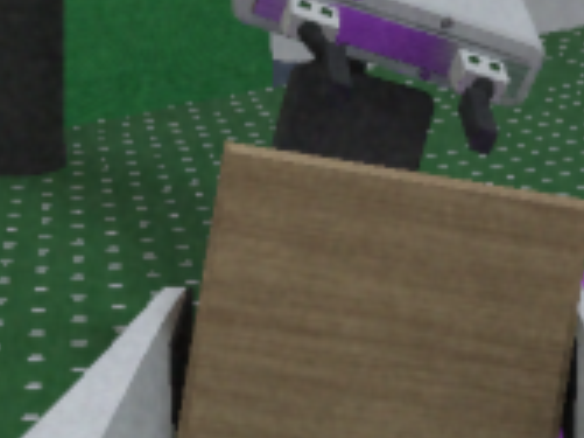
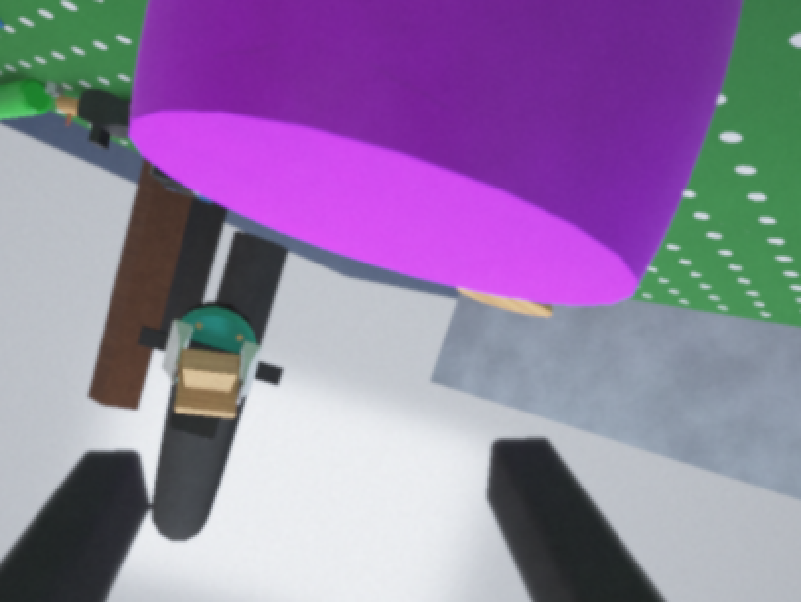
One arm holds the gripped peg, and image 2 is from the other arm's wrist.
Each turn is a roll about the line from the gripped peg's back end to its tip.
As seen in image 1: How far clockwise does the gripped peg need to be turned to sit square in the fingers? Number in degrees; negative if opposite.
-9
